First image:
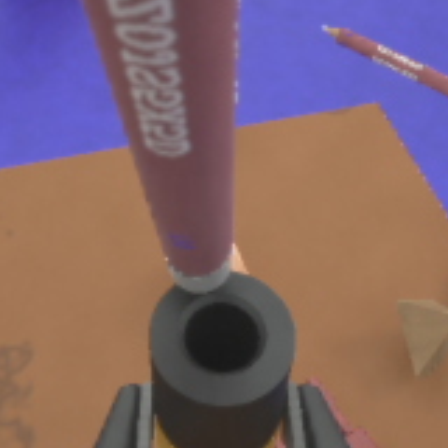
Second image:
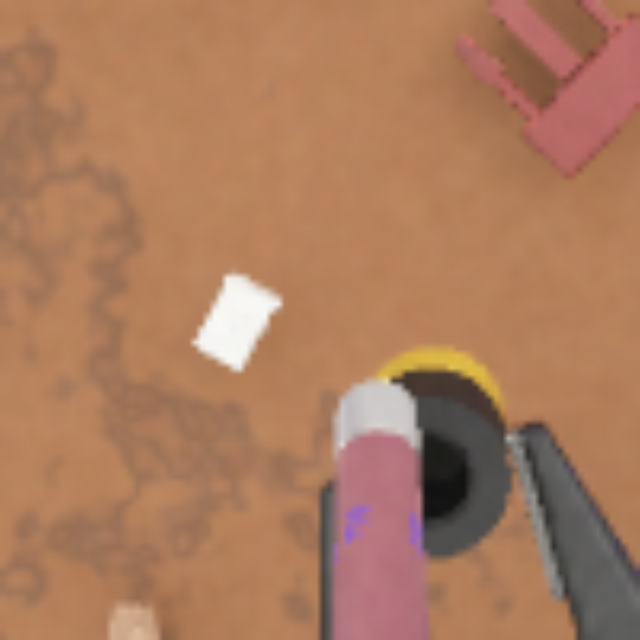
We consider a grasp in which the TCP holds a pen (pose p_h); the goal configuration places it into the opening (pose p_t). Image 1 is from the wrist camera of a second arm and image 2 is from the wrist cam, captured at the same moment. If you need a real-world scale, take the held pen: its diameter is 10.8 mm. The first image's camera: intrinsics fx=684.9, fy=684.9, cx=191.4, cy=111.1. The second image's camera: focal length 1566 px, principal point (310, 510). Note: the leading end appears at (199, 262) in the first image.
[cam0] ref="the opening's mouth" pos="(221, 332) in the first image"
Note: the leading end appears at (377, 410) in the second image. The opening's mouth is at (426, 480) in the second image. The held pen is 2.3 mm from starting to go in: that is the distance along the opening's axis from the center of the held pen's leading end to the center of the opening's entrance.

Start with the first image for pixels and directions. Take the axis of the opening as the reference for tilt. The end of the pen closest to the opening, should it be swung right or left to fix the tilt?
It should be swung left.
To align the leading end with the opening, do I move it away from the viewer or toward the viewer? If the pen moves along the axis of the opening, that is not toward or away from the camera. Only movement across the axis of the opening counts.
toward
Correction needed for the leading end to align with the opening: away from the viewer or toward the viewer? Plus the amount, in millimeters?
toward, 11.7 mm
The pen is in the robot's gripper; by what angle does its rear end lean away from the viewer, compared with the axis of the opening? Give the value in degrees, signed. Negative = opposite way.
-21
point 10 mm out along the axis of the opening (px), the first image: (223, 298)
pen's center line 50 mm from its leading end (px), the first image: (183, 148)
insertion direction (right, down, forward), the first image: [0.00, 0.73, 0.68]
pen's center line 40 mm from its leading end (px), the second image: (379, 594)
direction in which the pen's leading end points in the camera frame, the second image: [0.03, -0.59, 0.81]
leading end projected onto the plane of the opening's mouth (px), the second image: (377, 407)
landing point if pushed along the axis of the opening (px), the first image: (199, 269)
